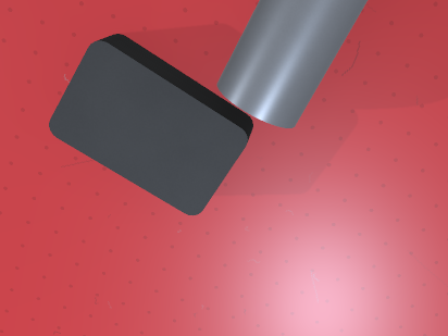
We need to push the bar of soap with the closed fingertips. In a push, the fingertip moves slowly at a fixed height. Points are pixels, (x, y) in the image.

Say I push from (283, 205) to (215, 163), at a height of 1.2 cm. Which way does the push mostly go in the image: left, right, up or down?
left

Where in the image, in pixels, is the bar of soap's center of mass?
(155, 125)

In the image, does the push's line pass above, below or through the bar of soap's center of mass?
Through it

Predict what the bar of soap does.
It slides along with almost no turn.
